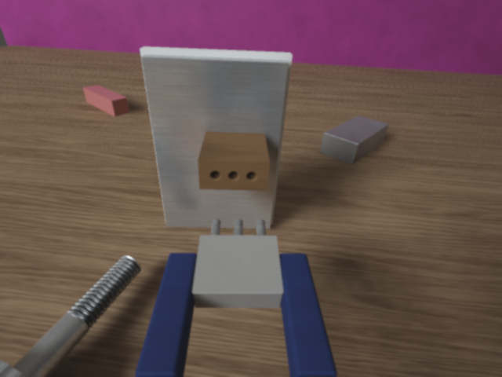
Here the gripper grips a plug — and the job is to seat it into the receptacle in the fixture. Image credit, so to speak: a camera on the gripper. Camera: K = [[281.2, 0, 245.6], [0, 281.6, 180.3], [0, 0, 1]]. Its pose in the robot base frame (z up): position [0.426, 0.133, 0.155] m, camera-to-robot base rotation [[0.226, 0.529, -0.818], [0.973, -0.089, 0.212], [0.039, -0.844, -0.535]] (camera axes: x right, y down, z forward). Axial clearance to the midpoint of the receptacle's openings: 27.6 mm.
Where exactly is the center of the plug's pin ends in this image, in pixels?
[238, 221]

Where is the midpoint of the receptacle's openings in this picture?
[233, 176]

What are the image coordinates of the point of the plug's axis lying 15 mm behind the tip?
[238, 257]

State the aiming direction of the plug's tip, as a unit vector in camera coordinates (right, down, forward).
[-0.01, -0.65, 0.76]

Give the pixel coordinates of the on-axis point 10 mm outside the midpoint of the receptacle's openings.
[233, 188]

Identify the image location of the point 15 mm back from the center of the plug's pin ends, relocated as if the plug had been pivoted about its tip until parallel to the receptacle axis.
[238, 252]

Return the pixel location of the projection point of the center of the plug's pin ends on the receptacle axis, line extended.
[231, 216]

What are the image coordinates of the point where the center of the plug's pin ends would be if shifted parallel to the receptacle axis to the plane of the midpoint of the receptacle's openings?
[239, 181]

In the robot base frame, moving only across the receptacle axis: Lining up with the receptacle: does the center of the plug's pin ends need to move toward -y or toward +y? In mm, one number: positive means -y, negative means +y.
2

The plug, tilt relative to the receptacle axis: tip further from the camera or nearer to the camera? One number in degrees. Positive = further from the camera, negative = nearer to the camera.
-8

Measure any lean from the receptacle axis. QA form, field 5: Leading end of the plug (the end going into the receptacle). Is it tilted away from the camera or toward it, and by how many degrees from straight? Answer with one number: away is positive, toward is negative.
-8°

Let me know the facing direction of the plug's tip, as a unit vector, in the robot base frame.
[-0.97, 0.21, 0.14]

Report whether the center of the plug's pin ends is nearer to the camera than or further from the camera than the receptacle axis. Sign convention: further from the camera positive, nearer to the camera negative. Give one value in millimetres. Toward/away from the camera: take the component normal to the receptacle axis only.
3

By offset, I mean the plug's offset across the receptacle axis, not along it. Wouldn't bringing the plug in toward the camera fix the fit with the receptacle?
Yes

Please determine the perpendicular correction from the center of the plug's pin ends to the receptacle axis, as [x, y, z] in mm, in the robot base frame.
[-0.5, -2.4, 2.5]

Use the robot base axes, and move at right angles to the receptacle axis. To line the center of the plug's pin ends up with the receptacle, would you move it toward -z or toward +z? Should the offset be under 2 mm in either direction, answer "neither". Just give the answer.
+z

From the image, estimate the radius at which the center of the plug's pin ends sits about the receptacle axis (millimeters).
4
